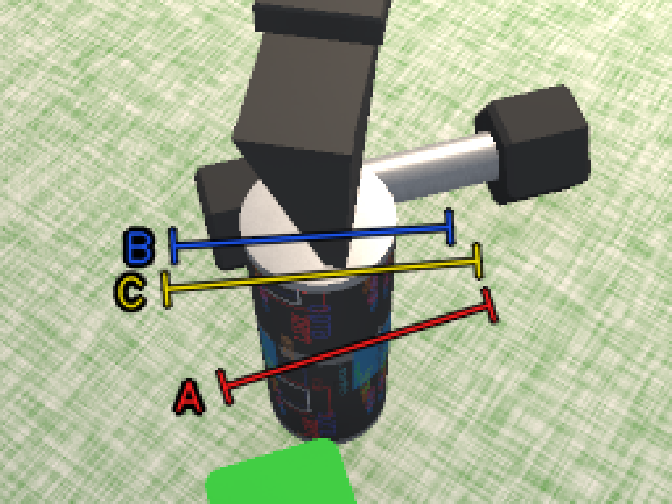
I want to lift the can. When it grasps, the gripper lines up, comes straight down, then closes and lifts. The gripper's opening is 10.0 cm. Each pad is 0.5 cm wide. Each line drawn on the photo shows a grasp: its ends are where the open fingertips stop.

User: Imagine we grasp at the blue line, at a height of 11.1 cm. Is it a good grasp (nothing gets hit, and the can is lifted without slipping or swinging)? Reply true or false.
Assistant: true
